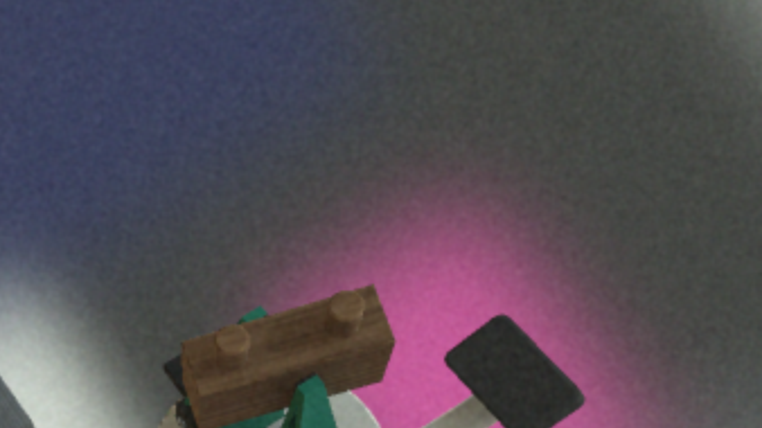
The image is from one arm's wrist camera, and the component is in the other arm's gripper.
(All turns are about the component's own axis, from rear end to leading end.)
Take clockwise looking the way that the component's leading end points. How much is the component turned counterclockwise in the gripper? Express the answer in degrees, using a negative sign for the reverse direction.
+17

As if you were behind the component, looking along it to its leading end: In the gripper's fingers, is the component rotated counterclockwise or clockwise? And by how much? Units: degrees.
counterclockwise, 17°
